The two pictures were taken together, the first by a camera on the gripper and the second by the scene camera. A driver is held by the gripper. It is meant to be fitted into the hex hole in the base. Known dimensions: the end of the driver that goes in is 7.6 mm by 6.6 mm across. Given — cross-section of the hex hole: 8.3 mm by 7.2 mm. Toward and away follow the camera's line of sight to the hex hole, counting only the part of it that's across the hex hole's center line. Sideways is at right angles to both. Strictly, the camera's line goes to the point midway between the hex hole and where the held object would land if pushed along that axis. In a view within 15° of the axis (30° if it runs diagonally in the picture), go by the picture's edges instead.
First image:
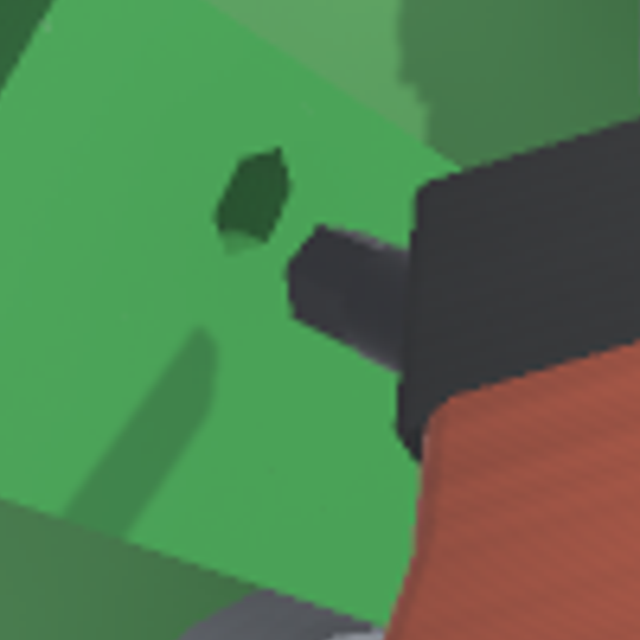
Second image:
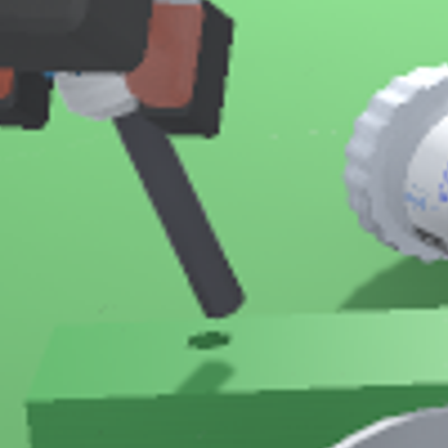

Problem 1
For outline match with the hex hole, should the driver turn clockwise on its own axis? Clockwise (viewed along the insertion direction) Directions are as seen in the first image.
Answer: no

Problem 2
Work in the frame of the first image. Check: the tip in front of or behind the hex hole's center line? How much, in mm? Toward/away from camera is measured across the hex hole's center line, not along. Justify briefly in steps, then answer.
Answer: The first image: tip at (323, 272), hex hole at (253, 201)
The second image: tip at (226, 310), hex hole at (209, 340)
Let g be the gap along the axis, d the offset away from the first image's camera, and s the offset downward in the first image
s ≈ 2.7 mm
In the first image it looks 7.2 mm out along the axis: 0.74 g + 0.68 d - 0.01 s = 7.2
In the second image it looks 3.5 mm across the axis (right is positive): 1.0 d - 0.09 s = 3.5
Solving: g = 6.3 mm, d = 3.7 mm
So: 3.7 mm behind
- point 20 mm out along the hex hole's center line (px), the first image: (439, 276)
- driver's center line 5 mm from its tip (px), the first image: (354, 286)
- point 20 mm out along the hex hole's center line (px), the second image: (197, 231)
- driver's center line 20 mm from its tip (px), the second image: (178, 208)
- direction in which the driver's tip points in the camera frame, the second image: [0.40, 0.84, 0.37]
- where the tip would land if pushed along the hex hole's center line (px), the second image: (230, 345)
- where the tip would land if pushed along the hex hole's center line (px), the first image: (267, 248)
